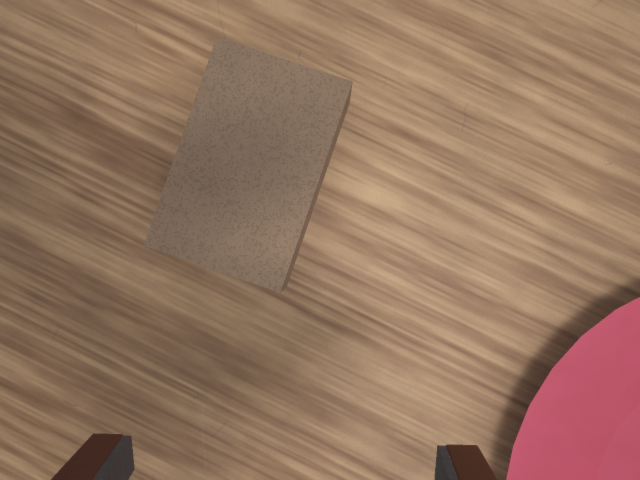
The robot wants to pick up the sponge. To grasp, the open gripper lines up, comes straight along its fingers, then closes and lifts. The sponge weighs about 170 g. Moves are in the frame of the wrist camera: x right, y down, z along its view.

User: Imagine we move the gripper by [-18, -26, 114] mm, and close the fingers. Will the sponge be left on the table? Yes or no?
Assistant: Yes

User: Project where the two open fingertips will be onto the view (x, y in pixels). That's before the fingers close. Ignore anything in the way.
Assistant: [195, 291] and [339, 295]

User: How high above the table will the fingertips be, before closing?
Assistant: 9 mm

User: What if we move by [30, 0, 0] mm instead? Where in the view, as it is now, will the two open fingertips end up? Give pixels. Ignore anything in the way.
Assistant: [255, 451] and [558, 461]

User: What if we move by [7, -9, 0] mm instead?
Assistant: [161, 414] and [463, 424]
